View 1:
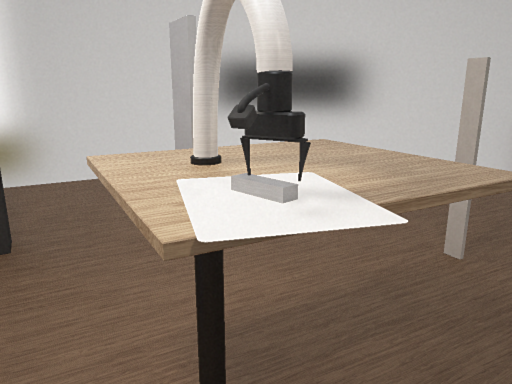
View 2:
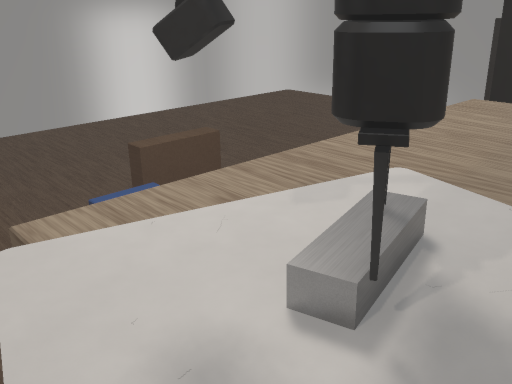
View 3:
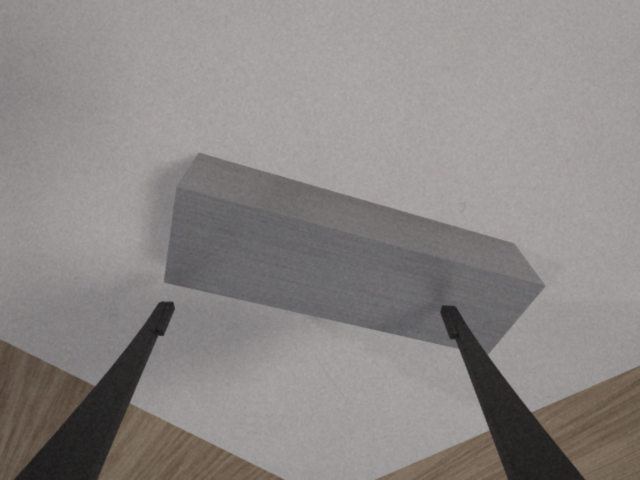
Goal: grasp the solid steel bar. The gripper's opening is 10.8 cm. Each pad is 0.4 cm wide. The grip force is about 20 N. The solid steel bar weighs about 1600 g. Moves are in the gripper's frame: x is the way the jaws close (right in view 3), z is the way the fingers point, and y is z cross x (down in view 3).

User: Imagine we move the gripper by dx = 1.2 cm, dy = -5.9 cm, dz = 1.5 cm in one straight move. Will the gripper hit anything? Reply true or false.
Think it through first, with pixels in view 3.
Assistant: Path of the gripper's tip: [308, 306] to [346, 156]
Height above the table: 3.4 cm to 2.0 cm
After 1.6 cm, a finger hits the solid steel bar at [455, 270].
Answer: true

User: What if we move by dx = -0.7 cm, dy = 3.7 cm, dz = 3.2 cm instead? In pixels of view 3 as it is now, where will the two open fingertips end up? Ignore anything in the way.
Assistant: [191, 313] and [397, 316]

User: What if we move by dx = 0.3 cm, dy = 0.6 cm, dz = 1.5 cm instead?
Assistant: [194, 292] and [435, 295]

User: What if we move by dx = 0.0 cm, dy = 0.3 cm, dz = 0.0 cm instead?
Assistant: [176, 310] and [439, 313]

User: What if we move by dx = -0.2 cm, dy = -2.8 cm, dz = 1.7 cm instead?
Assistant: [168, 223] and [437, 228]

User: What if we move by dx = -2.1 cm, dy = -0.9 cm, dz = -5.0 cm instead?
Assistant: [44, 402] and [421, 405]

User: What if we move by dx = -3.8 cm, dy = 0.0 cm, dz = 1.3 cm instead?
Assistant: [92, 282] and [345, 286]
